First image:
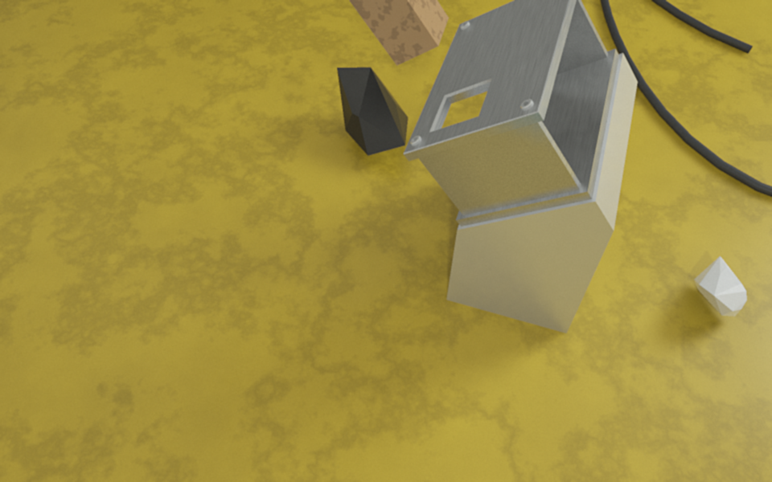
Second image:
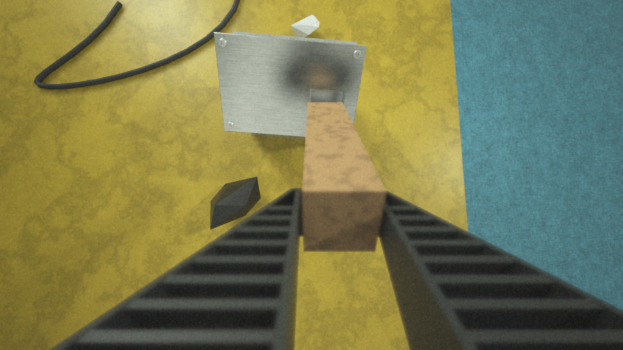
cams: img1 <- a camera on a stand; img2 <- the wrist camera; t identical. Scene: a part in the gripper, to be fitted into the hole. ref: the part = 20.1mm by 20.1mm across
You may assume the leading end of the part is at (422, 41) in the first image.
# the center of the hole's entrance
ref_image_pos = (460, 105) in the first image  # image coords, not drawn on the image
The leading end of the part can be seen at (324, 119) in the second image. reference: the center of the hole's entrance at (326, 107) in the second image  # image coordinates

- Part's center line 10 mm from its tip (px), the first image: (409, 21)
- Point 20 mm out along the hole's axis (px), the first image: (435, 69)
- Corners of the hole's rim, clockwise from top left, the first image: (445, 96), (489, 80), (477, 115), (431, 130)
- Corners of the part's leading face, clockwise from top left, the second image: (307, 102), (342, 102), (340, 135), (307, 135)
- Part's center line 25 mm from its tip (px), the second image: (326, 133)
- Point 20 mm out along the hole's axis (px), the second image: (327, 115)
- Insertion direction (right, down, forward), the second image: [0.00, -0.50, 0.87]
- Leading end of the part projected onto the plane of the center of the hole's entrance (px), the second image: (322, 106)
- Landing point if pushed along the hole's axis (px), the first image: (463, 100)
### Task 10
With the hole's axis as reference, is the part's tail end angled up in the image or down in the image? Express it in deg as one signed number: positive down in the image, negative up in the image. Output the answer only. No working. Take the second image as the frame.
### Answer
0
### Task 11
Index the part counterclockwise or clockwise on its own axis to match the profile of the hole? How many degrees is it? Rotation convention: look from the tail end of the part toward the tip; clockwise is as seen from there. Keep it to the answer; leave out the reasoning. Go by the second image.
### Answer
Clockwise, 4 deg
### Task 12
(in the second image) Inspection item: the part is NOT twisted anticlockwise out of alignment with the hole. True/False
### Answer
False
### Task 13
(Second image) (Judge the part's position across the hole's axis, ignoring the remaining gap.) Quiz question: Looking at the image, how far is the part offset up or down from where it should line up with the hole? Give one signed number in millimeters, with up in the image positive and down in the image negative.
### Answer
+0.9 mm
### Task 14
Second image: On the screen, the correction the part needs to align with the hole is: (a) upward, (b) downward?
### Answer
(b) downward
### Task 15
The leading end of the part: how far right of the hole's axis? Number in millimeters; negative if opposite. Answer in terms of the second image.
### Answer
-2.6
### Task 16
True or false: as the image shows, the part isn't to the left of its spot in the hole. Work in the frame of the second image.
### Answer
False
